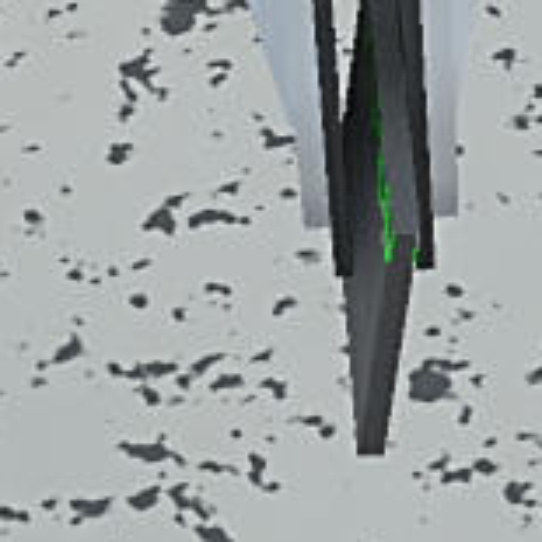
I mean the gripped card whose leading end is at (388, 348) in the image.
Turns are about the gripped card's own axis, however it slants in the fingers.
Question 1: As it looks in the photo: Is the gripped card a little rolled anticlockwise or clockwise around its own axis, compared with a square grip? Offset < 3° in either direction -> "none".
Clockwise
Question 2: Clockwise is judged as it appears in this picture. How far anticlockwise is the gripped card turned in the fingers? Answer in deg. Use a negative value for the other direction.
-9
